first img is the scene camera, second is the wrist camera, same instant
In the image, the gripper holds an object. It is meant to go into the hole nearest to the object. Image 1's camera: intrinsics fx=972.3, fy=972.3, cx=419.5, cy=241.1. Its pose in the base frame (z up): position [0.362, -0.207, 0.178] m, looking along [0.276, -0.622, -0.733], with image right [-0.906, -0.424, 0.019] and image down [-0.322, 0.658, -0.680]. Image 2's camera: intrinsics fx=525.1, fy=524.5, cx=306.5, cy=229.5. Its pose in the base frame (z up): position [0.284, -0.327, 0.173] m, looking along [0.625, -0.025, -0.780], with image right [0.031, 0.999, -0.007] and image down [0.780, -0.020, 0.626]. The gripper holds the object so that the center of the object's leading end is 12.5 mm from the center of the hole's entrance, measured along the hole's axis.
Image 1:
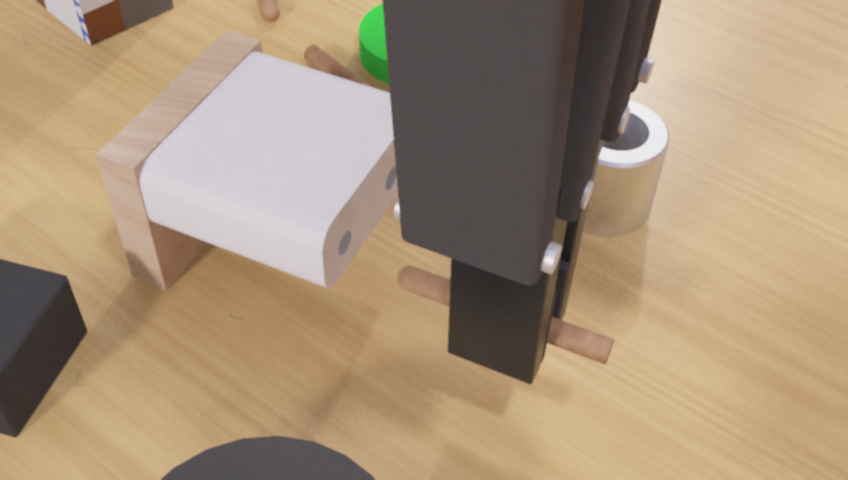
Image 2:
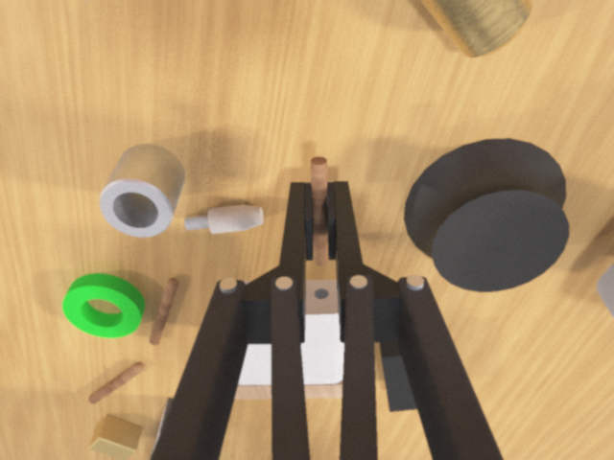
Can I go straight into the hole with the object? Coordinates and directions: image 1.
No. Shift the object 2.2 mm up in the image and 2.7 mm towards the camera. Then slide it straight in.
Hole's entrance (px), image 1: (345, 243)
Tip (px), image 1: (398, 274)
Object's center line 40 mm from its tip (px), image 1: (579, 341)
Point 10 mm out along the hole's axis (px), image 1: (387, 258)
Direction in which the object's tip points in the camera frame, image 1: [-0.91, -0.32, 0.28]
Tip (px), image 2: (320, 264)
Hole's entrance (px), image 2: (321, 293)
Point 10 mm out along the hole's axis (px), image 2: (320, 275)
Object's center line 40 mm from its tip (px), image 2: (319, 176)
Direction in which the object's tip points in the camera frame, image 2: [0.03, 0.78, 0.63]
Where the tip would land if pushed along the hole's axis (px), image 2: (321, 287)
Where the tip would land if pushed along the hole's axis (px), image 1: (345, 254)
